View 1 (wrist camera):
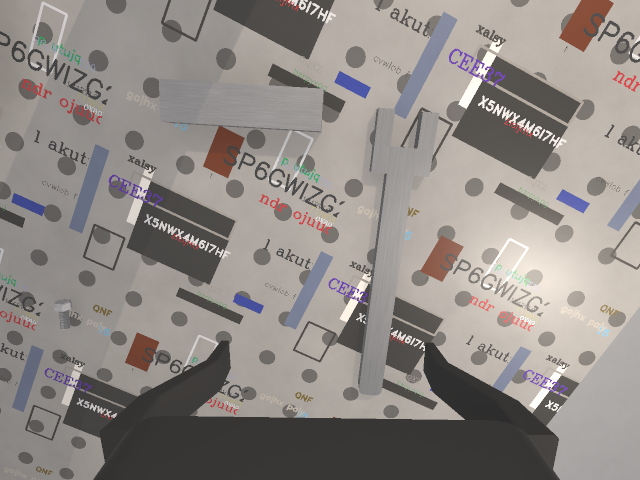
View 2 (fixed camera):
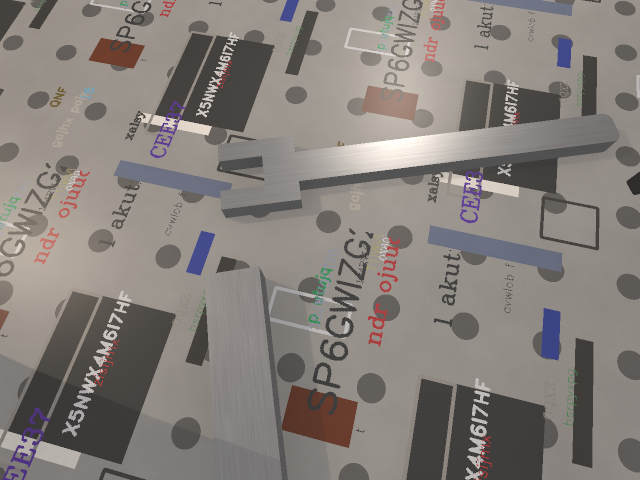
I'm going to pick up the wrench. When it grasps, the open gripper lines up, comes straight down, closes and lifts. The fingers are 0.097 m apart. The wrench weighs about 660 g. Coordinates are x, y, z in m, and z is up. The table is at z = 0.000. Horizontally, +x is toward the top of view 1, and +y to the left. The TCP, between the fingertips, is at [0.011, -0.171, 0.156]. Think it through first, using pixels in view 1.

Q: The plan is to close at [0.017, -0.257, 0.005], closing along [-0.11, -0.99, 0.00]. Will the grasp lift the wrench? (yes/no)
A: Open fingertips: [368, 250] and [476, 261]
Their height above the table: 0.005 m
Way in: clear.
The fingers overlap it by 0.008 m from their tips.
Width at the pads: 0.021 m
Once gripped, the pads press on it head-on.
Weight: about 660 g
Center of mass: [387, 252], 0.001 m horizontally from the middle of where it's gripped
The pads can hold that.
Answer: yes
